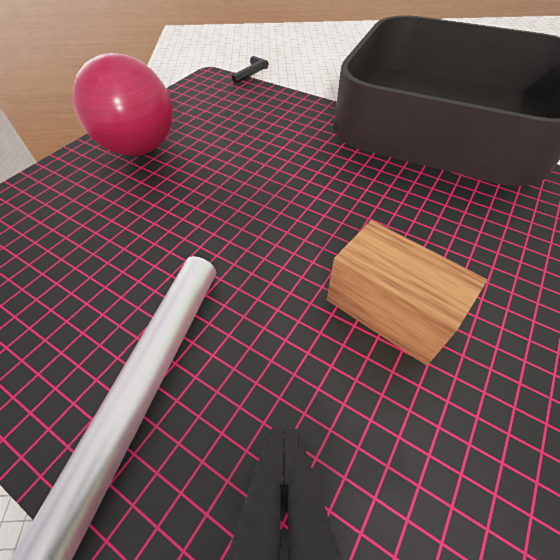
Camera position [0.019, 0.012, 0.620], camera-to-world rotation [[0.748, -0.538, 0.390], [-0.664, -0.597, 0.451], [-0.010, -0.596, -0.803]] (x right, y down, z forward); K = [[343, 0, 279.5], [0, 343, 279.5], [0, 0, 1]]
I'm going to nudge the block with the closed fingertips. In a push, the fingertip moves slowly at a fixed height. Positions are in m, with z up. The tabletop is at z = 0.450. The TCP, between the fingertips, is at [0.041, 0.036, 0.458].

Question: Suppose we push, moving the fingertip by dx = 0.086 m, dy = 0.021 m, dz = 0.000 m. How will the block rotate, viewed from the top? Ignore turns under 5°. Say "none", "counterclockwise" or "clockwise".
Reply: clockwise

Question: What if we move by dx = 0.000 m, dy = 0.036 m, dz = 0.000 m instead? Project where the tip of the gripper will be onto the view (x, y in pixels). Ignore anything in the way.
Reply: [233, 381]
